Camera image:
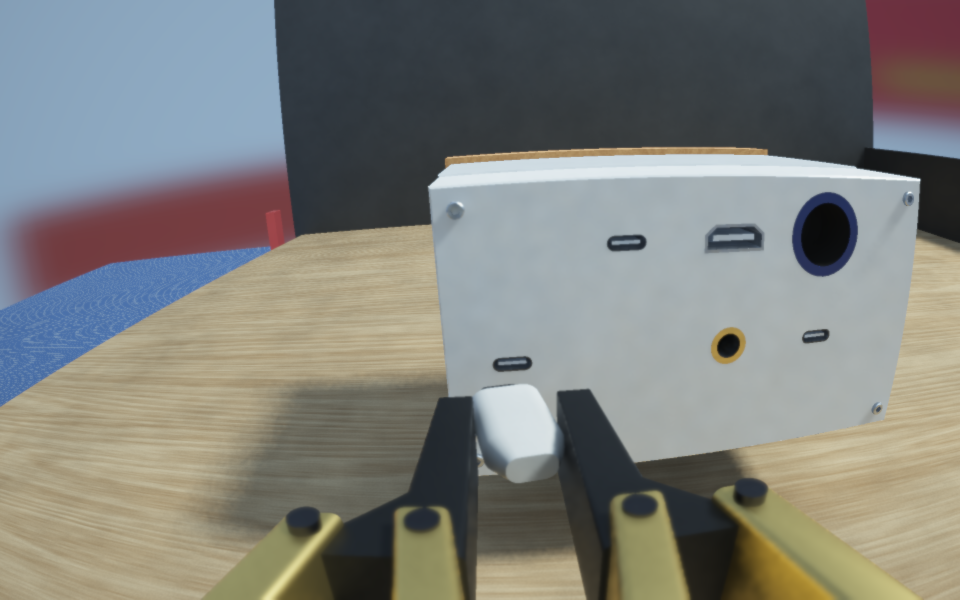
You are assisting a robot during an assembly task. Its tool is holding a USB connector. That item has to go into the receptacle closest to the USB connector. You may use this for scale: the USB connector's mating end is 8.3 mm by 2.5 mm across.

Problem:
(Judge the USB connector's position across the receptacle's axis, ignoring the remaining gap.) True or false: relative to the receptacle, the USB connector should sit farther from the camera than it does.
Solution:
False
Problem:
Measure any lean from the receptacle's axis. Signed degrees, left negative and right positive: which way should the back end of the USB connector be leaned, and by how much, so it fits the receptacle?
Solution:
-8.7°
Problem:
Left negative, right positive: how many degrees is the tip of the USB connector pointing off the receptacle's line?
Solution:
-8.7°
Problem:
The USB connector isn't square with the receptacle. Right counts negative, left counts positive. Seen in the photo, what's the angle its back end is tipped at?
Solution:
-8.7°
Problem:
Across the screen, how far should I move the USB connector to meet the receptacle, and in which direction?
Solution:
3.7 mm to the right
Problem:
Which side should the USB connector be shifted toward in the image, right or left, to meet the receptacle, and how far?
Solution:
Right, 3.7 mm
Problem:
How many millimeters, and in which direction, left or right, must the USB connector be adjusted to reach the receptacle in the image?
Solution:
3.7 mm, right
